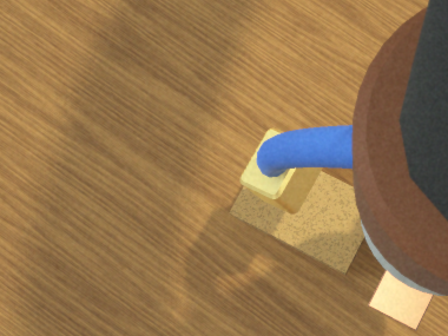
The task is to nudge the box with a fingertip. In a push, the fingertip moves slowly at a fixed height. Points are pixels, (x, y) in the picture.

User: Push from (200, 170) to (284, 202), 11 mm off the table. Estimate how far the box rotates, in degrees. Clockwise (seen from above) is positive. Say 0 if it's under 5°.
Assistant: 0
